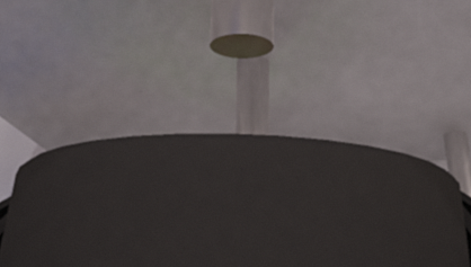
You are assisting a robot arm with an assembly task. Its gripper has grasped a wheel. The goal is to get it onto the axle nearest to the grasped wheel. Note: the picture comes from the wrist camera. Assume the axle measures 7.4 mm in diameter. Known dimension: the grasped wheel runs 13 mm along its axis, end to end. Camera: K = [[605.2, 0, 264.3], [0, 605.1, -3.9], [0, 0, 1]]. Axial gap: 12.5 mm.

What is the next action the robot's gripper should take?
Shift the wheel 18.4 mm towards the camera. Then push it straight on.
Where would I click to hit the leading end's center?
(240, 186)
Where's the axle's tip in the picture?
(241, 46)
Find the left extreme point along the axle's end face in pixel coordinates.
(209, 46)
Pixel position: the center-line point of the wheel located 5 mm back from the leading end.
(238, 226)
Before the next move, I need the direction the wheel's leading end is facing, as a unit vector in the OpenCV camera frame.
[0.02, -0.89, 0.46]
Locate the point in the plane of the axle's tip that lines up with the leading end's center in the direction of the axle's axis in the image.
(241, 96)
